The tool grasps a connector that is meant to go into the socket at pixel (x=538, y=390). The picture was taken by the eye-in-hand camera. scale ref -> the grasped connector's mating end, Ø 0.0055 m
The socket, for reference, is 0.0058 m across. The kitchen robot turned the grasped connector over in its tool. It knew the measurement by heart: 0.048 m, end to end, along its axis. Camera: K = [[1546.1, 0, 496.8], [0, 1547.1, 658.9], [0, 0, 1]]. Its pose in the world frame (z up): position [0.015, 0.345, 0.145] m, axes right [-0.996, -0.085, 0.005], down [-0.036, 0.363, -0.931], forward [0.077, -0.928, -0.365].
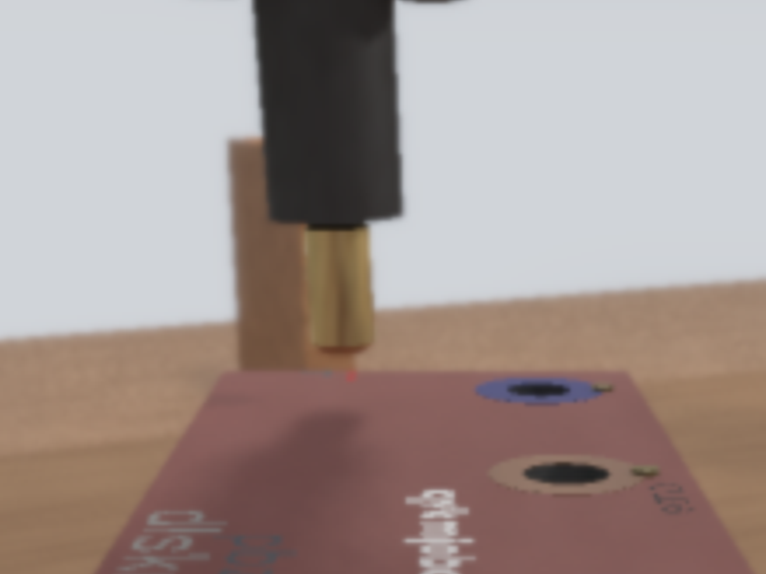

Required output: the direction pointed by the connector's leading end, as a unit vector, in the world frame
[-0.03, 0.00, -1.00]
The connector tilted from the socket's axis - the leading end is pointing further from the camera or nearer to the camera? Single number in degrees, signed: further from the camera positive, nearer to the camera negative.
0
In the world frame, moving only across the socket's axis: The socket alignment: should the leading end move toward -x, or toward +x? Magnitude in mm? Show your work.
Move to the right ≈ 16.9 mm, along [-0.99, -0.12, 0.00]
Move further from the camera ≈ 4.0 mm, along [0.12, -0.99, 0.00]
x: 16.9 × -0.99 + 4.0 × 0.12 = -16.3 mm
Answer: -x, 16.3 mm
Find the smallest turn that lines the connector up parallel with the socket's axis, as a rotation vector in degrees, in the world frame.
[0, -2, 0]
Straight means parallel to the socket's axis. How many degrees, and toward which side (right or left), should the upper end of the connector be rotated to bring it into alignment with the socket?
2° to the right
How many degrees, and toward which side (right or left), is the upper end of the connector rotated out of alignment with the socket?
2° to the left
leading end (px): (344, 350)
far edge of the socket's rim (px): (536, 383)
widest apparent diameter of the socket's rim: 65 px
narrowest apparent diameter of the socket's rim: 13 px
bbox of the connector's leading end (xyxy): [321, 346, 366, 354]
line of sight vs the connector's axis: 80°
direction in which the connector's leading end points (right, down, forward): [0.02, 0.93, 0.37]
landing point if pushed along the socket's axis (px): (345, 400)
